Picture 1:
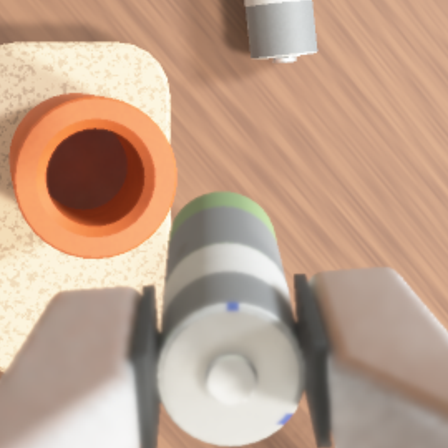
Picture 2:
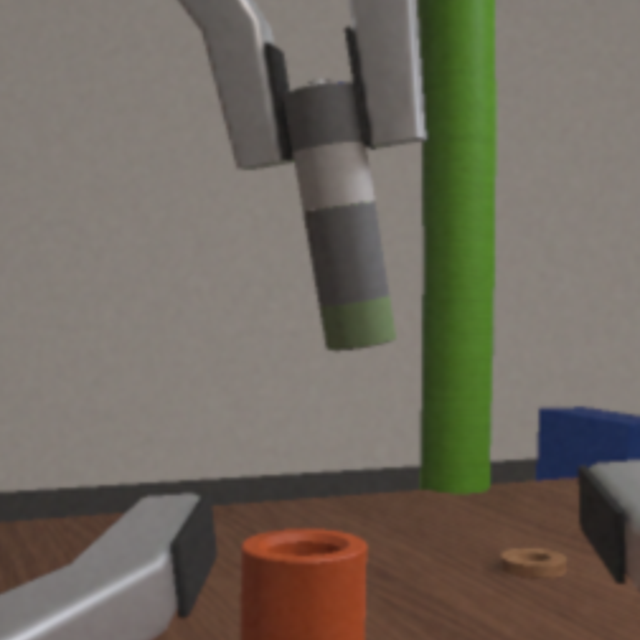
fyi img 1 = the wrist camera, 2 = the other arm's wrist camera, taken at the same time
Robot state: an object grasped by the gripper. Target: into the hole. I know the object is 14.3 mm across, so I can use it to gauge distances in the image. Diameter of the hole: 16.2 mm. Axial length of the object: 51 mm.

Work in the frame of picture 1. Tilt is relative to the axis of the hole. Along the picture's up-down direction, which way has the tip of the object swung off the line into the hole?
Upward
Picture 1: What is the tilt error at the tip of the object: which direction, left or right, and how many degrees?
Right, 9°
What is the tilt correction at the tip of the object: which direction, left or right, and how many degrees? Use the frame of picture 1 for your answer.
Left, 9°
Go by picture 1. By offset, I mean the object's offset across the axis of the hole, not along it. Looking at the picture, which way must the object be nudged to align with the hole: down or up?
Up
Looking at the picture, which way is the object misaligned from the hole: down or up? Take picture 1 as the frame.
Down
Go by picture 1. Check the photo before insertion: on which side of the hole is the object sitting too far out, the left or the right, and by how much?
The right, 13 mm
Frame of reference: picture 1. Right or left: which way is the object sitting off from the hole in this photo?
right
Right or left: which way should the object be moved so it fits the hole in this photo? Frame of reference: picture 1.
left
